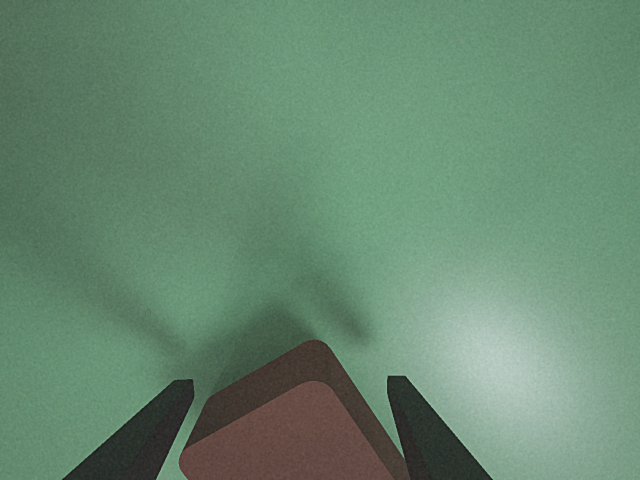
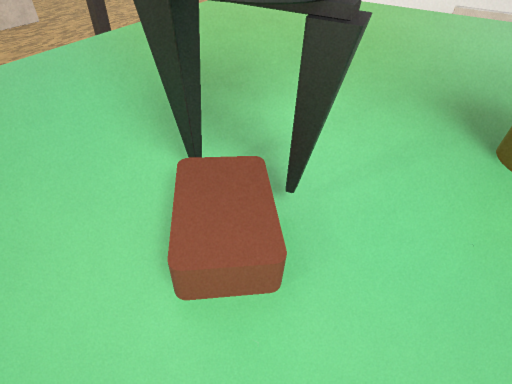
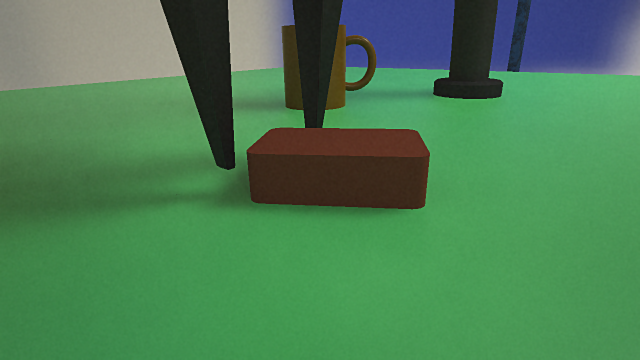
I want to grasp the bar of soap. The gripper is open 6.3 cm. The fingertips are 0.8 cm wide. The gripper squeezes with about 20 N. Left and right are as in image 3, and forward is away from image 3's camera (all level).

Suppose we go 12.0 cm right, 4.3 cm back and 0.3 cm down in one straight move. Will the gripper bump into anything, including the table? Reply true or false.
true
